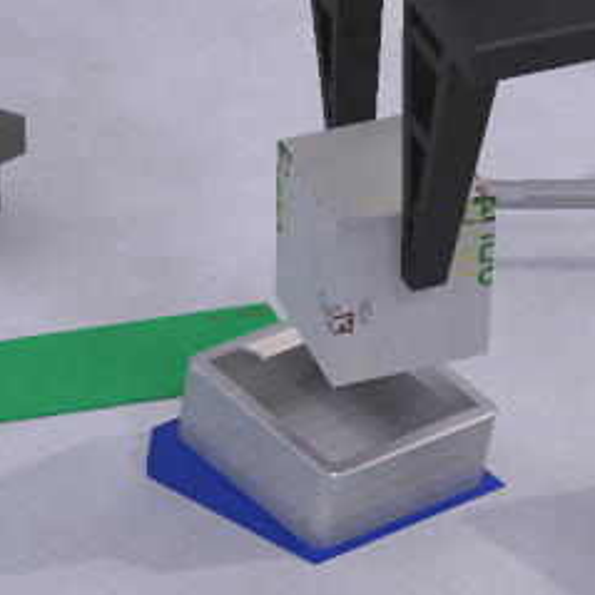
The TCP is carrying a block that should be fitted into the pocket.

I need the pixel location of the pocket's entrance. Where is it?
(343, 382)
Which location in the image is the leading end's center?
(380, 325)
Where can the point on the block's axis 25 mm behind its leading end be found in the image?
(384, 188)
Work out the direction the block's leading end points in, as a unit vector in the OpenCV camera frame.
[0.08, 0.77, 0.64]
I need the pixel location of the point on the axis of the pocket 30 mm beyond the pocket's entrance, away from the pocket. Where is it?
(375, 220)
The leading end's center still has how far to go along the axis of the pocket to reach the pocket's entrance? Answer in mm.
13.7 mm
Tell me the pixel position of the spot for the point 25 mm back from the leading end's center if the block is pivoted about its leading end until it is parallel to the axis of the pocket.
(408, 187)
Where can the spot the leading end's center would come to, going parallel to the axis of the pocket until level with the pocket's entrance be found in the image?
(365, 398)
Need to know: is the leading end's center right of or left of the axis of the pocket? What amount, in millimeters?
Right, 3.8 mm
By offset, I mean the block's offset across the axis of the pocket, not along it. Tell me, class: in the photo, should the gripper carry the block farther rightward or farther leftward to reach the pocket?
It should carry it farther leftward.
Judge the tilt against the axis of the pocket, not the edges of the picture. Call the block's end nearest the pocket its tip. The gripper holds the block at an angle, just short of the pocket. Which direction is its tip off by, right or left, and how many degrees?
Right, 8 degrees
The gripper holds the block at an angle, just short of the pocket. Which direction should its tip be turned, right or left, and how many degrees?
Left, 8 degrees
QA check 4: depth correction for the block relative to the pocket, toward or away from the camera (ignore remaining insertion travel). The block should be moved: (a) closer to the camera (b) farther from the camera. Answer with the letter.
b
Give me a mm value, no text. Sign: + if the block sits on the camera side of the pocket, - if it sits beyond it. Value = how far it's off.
3.0
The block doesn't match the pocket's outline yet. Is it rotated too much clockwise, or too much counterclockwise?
It's rotated too much clockwise.
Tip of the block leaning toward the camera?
No
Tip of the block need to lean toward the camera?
Yes
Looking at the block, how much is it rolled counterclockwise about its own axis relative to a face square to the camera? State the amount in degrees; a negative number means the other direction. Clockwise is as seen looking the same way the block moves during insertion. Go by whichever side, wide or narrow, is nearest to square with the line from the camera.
22
